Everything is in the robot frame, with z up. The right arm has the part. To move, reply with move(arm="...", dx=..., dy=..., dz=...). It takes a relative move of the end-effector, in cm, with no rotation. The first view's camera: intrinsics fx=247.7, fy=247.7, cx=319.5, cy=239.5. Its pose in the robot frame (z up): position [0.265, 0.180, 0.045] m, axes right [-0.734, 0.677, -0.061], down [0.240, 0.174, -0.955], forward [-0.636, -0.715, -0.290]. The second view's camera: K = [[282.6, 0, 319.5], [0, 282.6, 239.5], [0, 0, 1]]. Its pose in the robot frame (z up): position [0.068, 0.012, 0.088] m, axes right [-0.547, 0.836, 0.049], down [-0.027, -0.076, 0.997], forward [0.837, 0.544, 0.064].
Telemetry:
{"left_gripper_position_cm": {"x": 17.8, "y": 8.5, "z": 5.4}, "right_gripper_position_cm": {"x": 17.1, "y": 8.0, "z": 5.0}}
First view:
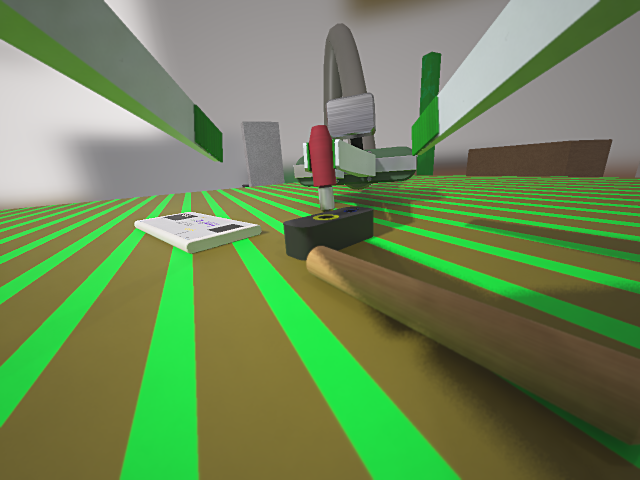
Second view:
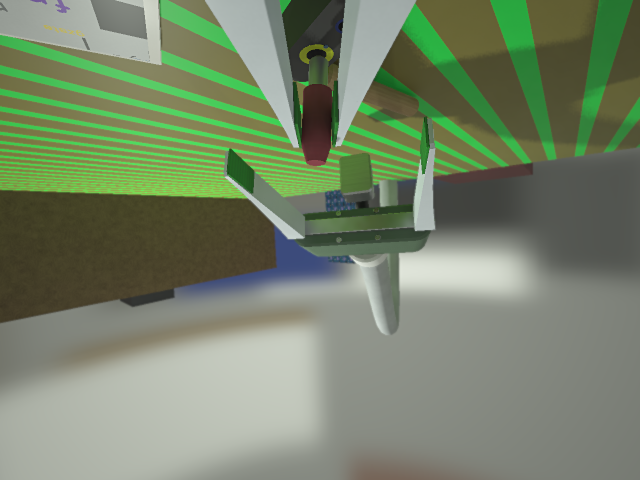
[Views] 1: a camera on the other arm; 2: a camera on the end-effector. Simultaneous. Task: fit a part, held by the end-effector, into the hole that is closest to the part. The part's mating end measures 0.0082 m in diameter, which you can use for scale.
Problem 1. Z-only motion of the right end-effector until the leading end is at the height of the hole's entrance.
move(arm="right", dx=0.0, dy=0.0, dz=-0.3)

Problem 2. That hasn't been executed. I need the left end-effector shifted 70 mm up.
move(arm="left", dx=0.0, dy=0.0, dz=7.0)
